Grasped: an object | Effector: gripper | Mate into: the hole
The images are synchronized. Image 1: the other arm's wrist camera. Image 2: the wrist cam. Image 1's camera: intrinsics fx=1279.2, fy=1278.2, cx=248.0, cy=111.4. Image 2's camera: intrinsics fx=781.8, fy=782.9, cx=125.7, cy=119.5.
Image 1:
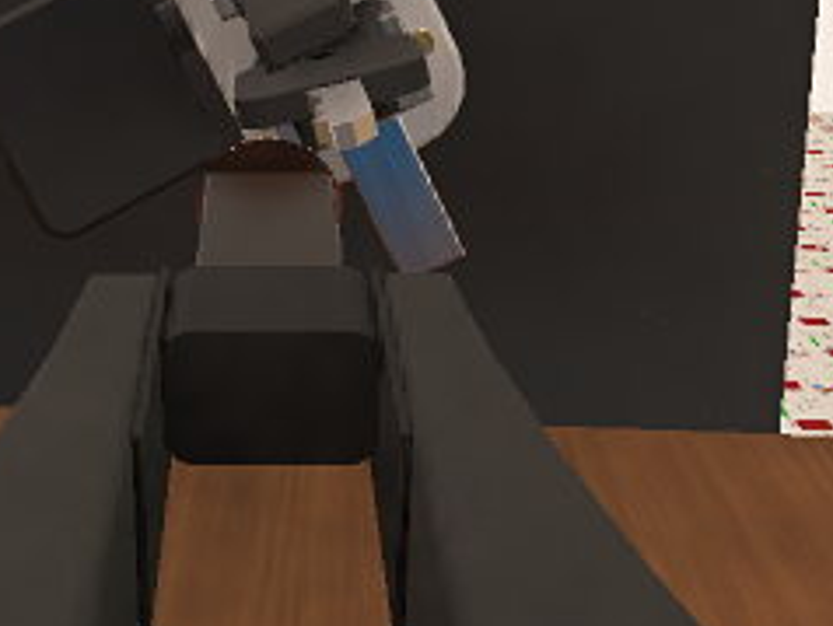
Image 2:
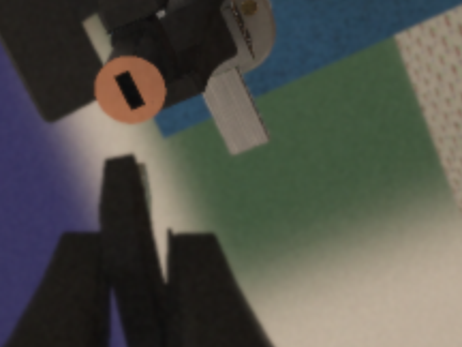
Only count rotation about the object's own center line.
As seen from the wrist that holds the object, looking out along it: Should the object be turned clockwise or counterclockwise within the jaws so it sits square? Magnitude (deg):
13° clockwise
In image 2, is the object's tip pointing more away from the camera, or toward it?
away
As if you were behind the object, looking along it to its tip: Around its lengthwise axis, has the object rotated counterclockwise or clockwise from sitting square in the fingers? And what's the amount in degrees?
13° counterclockwise
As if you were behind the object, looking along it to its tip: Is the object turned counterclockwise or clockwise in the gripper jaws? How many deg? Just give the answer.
13° counterclockwise
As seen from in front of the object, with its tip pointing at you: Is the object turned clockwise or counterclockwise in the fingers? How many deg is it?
13° clockwise
